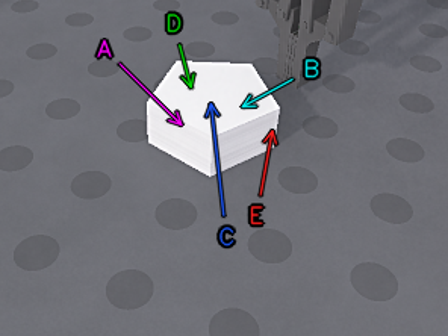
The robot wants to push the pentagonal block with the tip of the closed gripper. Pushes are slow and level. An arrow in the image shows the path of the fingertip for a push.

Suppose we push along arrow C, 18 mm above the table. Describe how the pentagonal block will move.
It slides, and turns clockwise by about 10° (seen from above).
